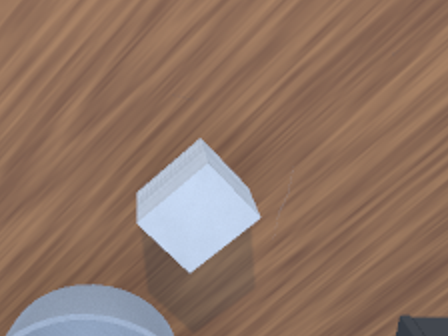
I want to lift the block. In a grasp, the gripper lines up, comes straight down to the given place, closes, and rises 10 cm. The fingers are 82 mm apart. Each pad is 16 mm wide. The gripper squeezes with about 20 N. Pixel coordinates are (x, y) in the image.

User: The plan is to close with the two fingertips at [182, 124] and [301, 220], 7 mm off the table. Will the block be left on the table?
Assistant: Yes
